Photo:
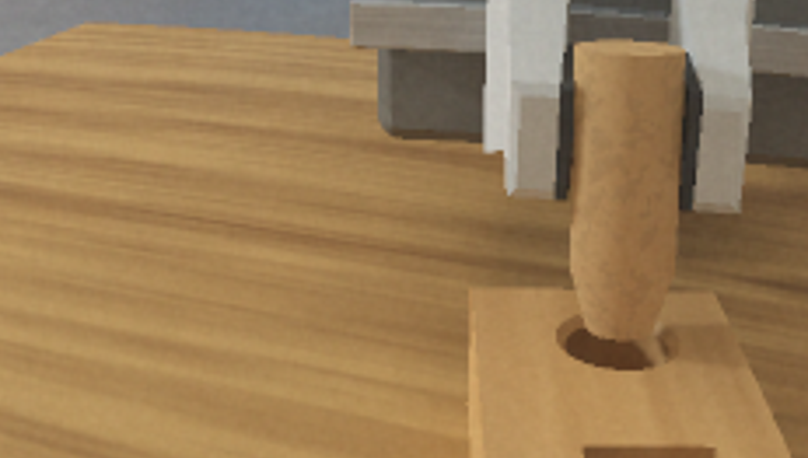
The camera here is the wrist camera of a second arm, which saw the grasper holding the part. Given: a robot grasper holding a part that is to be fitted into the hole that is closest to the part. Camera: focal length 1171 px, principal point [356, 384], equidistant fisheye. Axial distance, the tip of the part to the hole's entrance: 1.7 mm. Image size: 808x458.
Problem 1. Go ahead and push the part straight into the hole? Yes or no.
No. Swing the part's tail end 2° right and 6° towards the camera, pivoting on its leading end. Then slide it straight in.
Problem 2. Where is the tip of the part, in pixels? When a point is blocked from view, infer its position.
[619, 327]
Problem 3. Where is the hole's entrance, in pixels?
[618, 339]
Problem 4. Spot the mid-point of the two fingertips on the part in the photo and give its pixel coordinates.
[627, 150]
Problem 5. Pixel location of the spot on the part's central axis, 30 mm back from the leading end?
[628, 106]
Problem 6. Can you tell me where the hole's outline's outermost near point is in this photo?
[615, 364]
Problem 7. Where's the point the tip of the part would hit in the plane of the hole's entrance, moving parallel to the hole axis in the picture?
[618, 338]
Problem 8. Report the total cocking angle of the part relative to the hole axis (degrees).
6°
